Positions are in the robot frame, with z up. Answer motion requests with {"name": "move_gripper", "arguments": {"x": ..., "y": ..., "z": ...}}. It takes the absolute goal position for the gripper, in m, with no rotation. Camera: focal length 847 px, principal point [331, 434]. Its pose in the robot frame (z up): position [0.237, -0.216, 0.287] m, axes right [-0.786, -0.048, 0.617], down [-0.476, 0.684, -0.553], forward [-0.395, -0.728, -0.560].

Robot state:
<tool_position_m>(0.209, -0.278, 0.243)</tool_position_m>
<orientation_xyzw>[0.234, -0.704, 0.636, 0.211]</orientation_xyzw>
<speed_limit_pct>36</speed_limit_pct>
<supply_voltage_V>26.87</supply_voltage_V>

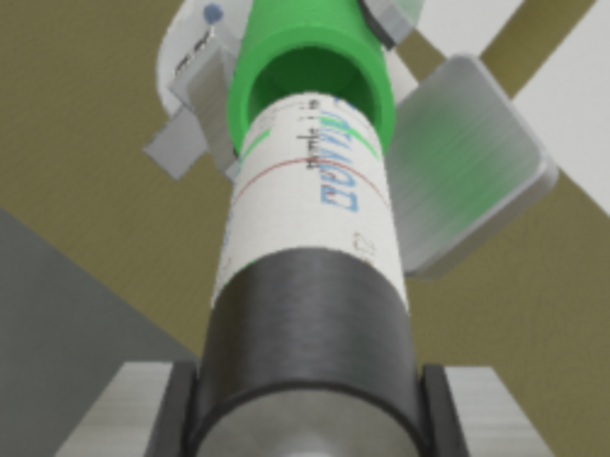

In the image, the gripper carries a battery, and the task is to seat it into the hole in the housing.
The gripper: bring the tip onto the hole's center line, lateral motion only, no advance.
{"name": "move_gripper", "arguments": {"x": 0.209, "y": -0.278, "z": 0.243}}
